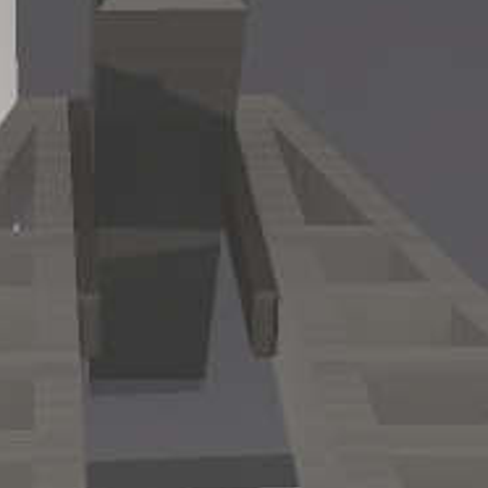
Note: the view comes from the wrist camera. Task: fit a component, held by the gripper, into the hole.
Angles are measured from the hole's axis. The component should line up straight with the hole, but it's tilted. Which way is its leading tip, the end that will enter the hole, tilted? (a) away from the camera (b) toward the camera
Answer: b

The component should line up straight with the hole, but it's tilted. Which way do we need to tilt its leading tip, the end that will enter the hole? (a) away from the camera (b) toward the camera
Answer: a

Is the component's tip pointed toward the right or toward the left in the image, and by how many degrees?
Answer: Toward the left, 3°

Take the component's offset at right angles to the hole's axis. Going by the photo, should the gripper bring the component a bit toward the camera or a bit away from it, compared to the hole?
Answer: A bit away from the camera, 1 mm.

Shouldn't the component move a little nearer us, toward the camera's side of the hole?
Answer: No
